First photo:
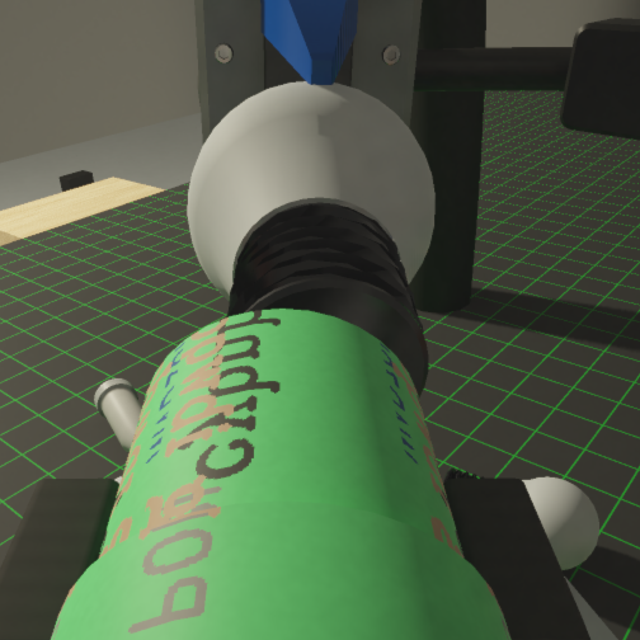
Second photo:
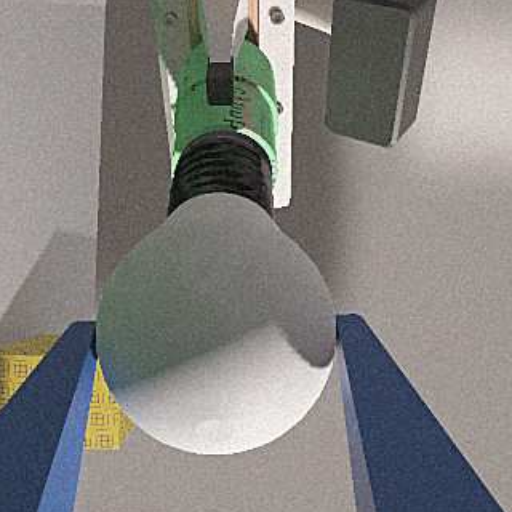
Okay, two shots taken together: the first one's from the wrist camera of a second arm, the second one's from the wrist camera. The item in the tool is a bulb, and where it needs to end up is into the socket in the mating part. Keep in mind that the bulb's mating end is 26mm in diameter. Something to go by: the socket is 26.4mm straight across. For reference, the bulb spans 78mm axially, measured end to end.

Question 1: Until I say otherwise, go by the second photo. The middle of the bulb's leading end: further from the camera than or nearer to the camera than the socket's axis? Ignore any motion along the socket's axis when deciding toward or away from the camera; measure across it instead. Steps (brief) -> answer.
The second photo: leading end at [222, 177], socket at [224, 172]
The first photo: leading end at [326, 374], socket at [282, 430]
Let g be the gap along the axis, d the offset away from the second photo's camera, and s the offset to the right in the second photo
s ≈ -0.5 mm
In the second photo it looks 1.3 mm out along the axis: 0.54 g + 0.84 d = 1.3
In the first photo it looks 6.6 mm out along the axis: 0.63 g - 0.06 d + 0.78 s = 6.6
Solving: g = 10.6 mm, d = -5.3 mm
Answer: nearer
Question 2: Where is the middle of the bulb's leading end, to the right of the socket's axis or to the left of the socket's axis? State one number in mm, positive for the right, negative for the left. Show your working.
Leading end at [222, 177], socket at [224, 172]
Gap along the axis ≈ 10.8 mm
Pushed straight in, it lands at [223, 156]
Its miss has a component of 2.0 px to the left
Scale that way ≈ 3.64 px/mm
Offset = 2.0 / 3.64 = 0.5 mm
Answer: -0.5
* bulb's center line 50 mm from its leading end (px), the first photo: [311, 221]
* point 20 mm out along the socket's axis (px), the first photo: [282, 334]
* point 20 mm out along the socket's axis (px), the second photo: [223, 215]
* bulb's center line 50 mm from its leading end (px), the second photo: [218, 314]
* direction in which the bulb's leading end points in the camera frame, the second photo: [-0.02, -0.67, 0.74]
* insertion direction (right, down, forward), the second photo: [-0.02, -0.67, 0.74]
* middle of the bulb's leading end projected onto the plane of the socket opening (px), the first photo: [331, 431]
